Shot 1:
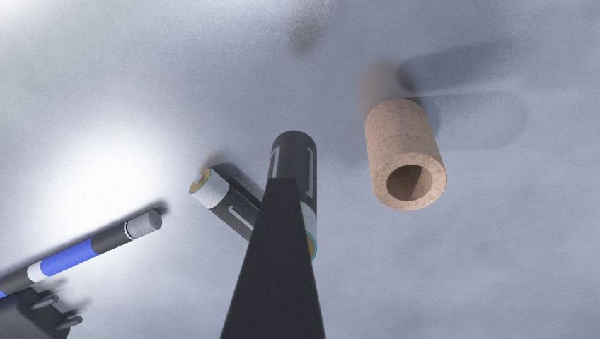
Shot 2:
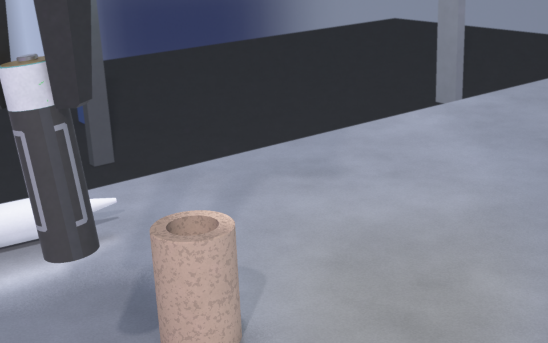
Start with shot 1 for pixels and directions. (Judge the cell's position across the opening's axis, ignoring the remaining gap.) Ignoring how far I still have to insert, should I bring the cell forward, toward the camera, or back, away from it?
I should bring it back.
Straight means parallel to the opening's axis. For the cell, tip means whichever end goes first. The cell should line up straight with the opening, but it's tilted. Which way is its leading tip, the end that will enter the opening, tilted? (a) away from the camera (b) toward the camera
a
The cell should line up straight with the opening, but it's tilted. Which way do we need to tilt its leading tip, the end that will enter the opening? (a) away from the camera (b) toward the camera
b
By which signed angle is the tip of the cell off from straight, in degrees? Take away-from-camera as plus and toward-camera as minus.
+6°
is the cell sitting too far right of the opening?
no
